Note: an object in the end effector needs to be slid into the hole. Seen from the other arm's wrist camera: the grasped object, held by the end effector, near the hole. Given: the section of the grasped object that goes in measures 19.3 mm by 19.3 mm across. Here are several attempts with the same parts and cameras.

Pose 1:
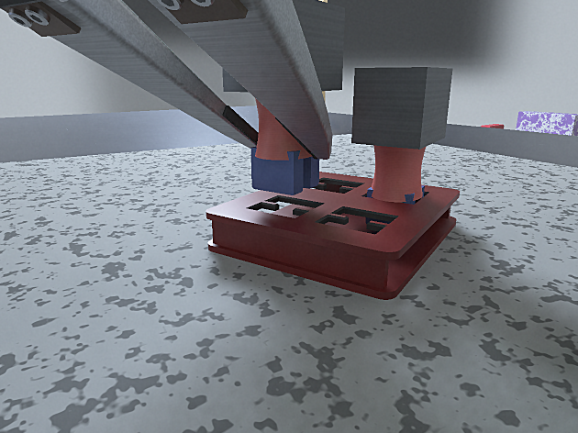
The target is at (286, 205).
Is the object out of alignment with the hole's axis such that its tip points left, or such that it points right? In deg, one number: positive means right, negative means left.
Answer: 0

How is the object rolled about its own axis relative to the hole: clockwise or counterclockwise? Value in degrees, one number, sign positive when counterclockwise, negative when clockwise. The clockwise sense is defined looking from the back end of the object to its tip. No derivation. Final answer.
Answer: 0

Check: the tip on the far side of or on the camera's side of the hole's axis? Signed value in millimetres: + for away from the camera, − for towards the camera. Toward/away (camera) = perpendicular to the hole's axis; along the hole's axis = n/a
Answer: 0.0
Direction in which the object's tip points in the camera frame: [0.00, 0.95, 0.31]
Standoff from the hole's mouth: 7.7 mm

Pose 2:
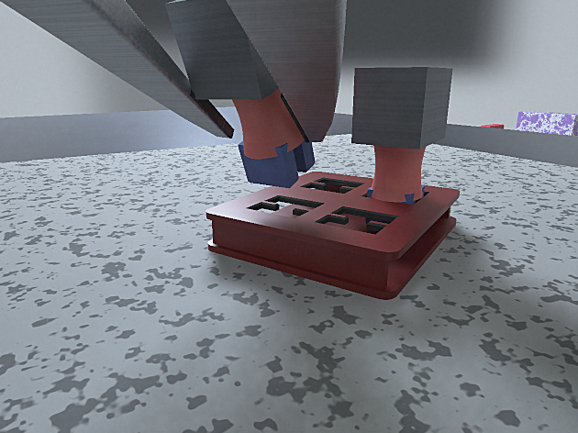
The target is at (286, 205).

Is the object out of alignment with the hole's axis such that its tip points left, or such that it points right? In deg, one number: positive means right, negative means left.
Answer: 11

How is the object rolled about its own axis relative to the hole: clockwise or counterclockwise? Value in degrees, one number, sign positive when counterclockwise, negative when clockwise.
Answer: -1

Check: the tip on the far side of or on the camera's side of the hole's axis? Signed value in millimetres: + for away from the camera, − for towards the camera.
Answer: -2.4
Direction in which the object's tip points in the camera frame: [0.19, 0.82, 0.53]
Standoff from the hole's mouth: 13.7 mm

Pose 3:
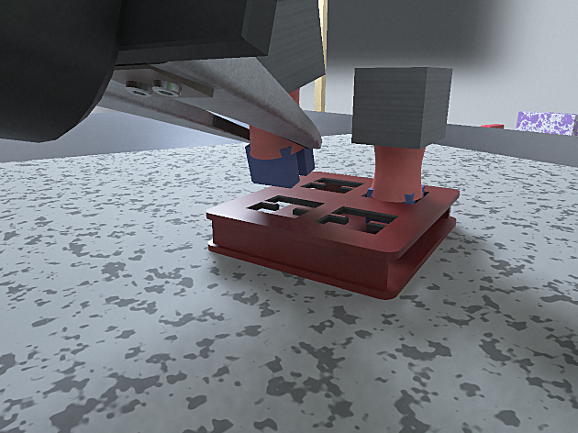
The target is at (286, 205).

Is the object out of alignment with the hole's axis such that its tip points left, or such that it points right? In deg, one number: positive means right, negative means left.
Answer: 8

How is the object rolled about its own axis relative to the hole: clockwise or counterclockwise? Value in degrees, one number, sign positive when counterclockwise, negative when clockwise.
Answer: 0

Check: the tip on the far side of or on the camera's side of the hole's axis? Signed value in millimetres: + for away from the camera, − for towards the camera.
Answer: 9.6
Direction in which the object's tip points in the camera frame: [0.14, 0.87, 0.48]
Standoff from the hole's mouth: 9.8 mm

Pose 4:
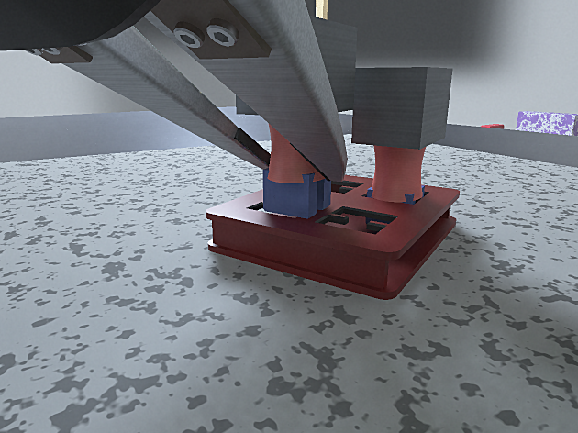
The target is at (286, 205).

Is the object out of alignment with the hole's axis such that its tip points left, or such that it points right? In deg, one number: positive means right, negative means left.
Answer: 0

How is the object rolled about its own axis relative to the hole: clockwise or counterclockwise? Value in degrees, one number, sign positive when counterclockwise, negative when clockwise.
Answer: 3

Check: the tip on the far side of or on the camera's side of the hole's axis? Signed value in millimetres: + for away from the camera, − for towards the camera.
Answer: -5.9
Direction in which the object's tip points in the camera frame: [0.00, 0.95, 0.31]
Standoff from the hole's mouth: 0.6 mm

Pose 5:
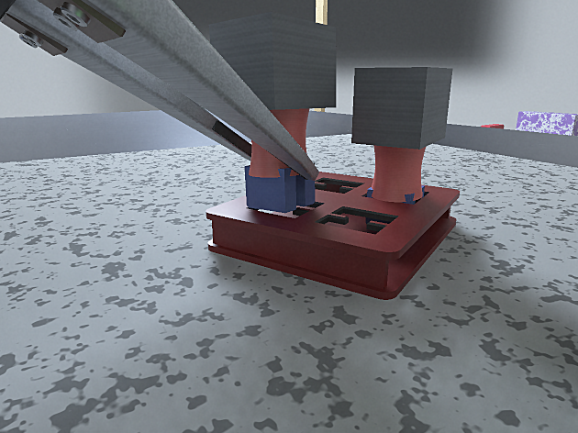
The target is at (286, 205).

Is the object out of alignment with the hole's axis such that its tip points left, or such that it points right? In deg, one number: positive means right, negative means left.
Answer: 2

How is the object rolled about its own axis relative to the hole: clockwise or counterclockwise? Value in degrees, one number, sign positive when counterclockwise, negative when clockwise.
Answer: -4

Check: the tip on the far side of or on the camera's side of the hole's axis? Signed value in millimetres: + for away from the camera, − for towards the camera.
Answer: -3.4
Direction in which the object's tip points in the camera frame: [0.03, 0.97, 0.24]
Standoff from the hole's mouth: 1.1 mm

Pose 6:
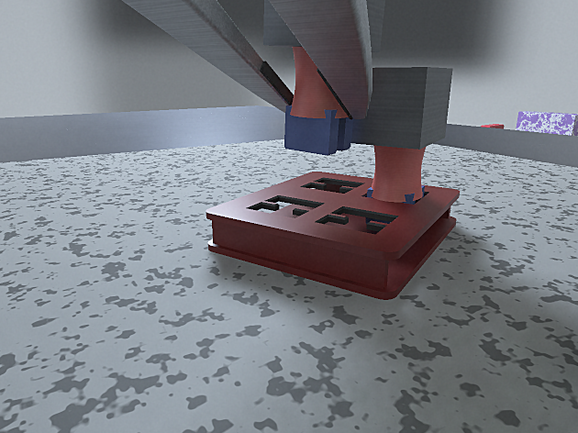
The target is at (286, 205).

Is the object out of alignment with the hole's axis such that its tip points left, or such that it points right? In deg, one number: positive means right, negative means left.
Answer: -3

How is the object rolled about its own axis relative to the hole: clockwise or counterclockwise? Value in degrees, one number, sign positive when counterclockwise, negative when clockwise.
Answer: 0

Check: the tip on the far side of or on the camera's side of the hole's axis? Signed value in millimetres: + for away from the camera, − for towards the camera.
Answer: 3.6
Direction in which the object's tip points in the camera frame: [-0.04, 0.94, 0.33]
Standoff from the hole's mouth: 22.4 mm

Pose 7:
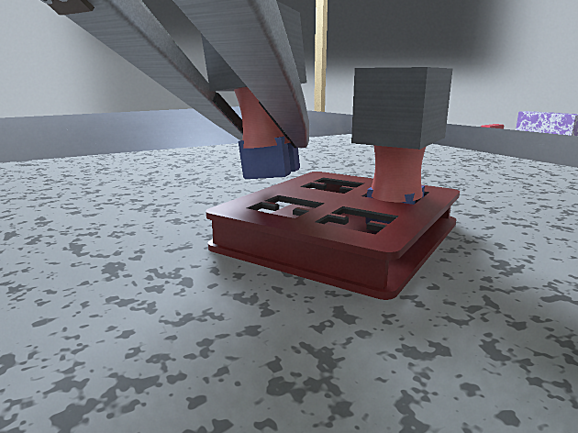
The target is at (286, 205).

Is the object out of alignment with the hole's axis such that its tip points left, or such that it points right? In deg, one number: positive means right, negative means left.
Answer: 6

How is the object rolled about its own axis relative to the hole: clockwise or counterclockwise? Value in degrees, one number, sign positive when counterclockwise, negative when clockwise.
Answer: 13

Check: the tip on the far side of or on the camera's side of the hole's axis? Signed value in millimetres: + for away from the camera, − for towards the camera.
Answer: 18.3
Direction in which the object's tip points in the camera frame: [0.12, 0.96, 0.25]
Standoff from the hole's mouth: 8.9 mm
